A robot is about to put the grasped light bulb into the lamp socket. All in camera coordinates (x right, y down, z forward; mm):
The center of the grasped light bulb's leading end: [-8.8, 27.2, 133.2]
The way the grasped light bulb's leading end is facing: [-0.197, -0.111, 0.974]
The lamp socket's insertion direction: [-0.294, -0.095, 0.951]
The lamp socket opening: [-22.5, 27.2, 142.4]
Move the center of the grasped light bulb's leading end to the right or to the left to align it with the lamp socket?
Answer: left
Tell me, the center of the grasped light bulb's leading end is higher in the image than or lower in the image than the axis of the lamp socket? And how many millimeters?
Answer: 0.9 mm higher
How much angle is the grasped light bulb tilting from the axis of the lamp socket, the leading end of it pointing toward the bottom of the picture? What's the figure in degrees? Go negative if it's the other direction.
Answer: -0.7
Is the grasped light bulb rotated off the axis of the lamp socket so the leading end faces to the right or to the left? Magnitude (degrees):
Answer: 5.7° right
